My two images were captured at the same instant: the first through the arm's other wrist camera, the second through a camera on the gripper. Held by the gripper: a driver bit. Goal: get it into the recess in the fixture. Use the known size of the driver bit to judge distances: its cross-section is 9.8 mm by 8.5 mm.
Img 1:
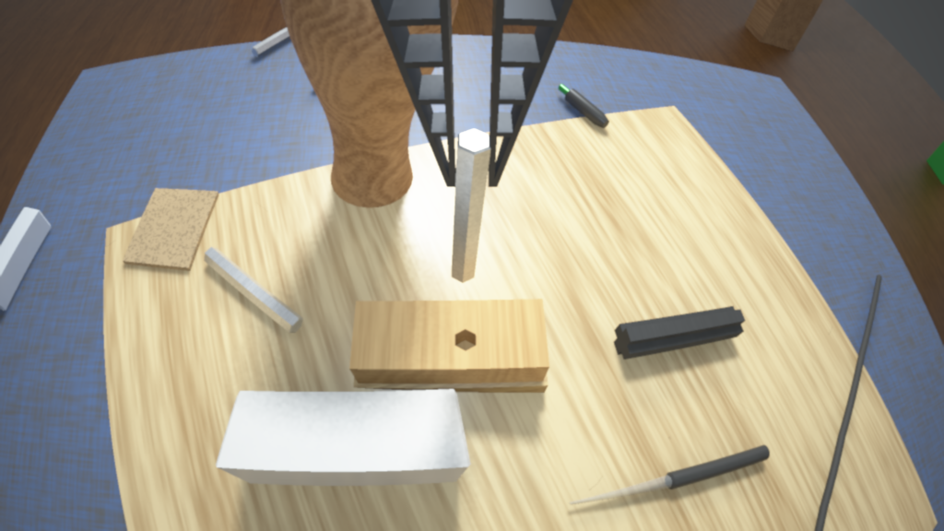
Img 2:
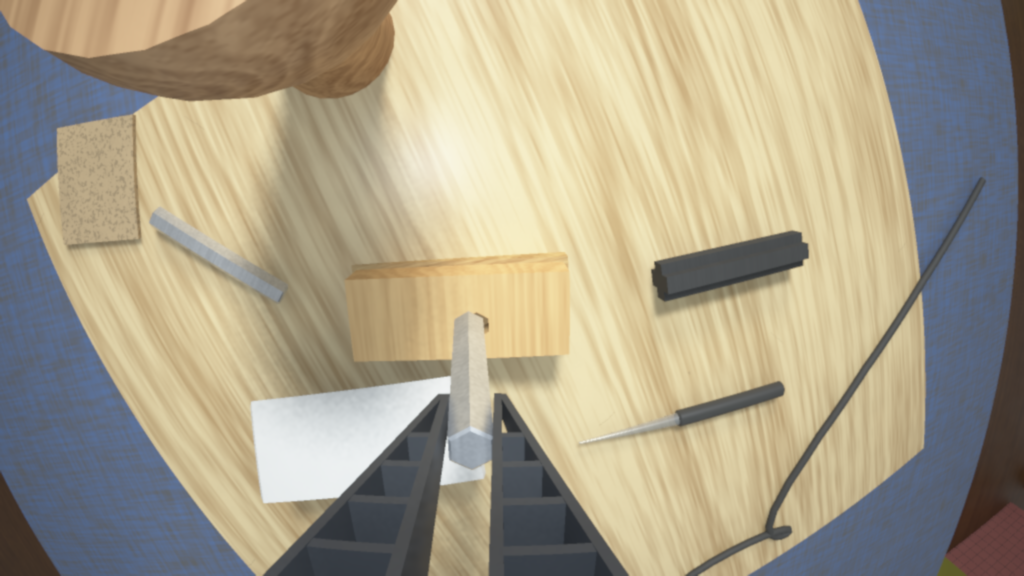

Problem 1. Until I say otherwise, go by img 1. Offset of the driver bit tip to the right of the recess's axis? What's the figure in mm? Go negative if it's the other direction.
-1.1

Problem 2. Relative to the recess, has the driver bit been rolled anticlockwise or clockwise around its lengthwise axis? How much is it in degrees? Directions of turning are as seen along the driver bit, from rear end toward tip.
Clockwise, 1°

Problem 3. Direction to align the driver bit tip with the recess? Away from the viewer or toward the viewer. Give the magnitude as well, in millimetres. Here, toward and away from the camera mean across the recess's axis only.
Toward, 11.4 mm

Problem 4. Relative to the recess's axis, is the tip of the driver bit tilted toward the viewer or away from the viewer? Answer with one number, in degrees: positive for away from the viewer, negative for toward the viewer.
2

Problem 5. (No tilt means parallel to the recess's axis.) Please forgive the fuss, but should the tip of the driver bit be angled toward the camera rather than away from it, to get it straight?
Yes

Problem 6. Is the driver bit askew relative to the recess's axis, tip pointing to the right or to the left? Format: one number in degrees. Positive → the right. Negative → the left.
-3

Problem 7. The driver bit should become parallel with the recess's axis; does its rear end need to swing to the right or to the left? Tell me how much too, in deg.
Left, 3°
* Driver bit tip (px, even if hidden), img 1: [462, 272]
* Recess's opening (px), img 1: [465, 339]
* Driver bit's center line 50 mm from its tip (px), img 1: [470, 183]
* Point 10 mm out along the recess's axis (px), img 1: [465, 329]
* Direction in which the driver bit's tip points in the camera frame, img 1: [-0.06, 0.52, 0.85]
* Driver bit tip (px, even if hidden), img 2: [468, 325]
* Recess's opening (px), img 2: [476, 325]
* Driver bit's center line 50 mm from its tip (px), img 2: [470, 405]
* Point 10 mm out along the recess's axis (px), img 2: [476, 334]
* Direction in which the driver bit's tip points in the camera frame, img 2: [-0.08, -0.27, 0.96]
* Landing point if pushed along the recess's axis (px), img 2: [472, 295]
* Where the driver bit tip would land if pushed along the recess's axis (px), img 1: [463, 315]

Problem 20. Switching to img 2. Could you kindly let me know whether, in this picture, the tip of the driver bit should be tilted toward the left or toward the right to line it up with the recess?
The tip should be tilted toward the right.
